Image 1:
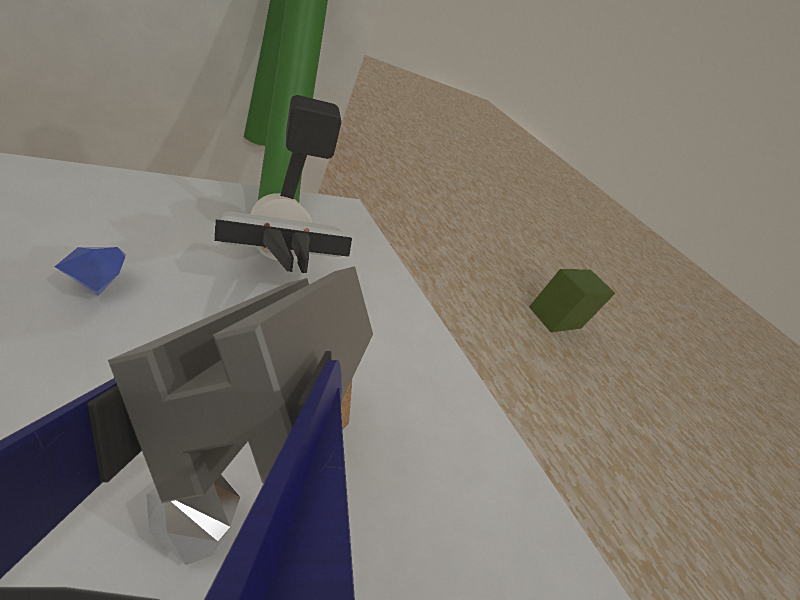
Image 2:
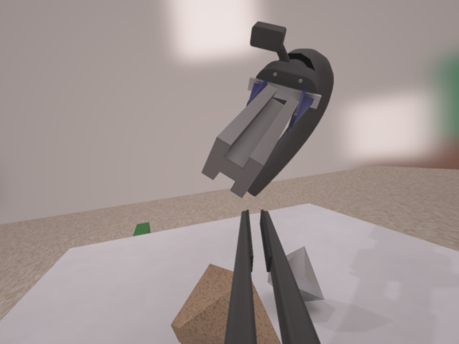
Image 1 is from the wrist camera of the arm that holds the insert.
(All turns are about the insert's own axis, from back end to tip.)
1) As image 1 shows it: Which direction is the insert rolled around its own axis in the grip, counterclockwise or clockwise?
counterclockwise

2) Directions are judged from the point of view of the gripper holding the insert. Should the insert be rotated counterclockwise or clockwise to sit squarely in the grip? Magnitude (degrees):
clockwise, 14°

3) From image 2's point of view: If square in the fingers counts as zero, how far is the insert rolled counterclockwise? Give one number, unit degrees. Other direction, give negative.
-14
